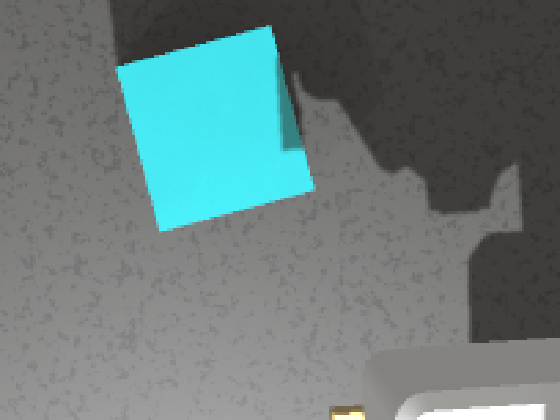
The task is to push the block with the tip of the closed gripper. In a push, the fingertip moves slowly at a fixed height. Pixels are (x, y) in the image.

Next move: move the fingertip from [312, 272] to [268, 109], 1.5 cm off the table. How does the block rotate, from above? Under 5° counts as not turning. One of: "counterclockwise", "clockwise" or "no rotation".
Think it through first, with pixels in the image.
In the image, it goes mostly up.
The center of mass is at [212, 126].
The push's line passes right of the center of mass.
Pushing up, right of the center of mass, turns it counterclockwise.
Answer: counterclockwise
